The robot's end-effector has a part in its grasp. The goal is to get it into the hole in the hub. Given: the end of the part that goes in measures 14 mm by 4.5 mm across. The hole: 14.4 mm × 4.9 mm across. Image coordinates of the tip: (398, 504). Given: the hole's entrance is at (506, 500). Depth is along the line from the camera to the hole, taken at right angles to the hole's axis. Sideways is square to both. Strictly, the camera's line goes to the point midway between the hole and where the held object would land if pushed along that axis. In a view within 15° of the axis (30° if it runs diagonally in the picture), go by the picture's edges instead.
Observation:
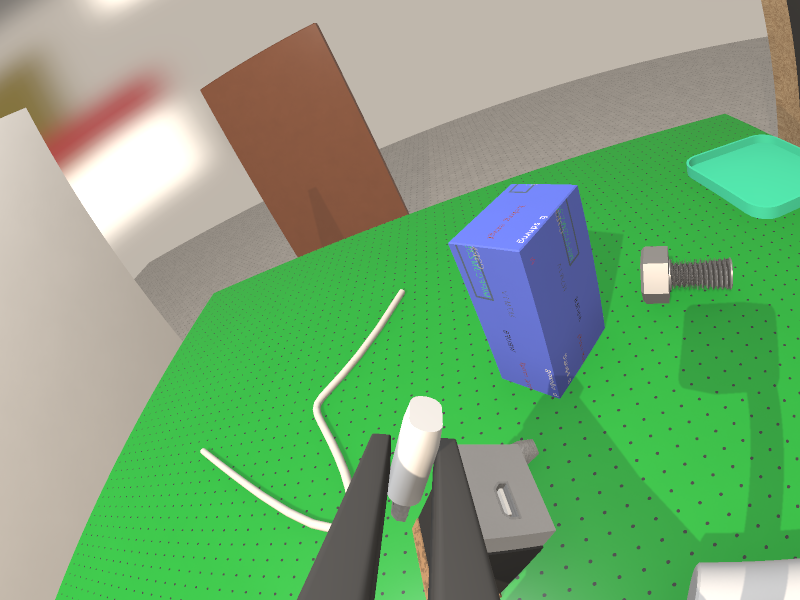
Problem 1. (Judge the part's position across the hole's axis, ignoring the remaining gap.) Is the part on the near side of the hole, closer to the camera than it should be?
Yes
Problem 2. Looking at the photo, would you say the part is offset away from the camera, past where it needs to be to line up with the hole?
No
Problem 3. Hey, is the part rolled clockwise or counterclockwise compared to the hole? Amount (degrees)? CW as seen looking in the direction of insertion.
13° clockwise
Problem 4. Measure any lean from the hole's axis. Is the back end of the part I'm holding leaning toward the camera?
No.
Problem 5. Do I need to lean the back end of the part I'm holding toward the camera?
Yes.
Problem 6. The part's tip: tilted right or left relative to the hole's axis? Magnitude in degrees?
4° right
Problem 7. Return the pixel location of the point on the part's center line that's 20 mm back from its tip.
(412, 459)
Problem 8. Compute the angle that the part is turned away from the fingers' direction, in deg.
96
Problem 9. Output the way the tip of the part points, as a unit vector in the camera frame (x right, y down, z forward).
[-0.19, 0.91, 0.37]
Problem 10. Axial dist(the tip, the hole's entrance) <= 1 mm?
Yes
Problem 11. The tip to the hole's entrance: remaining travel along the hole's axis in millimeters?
1 mm
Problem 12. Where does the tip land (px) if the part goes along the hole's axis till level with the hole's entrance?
(398, 506)
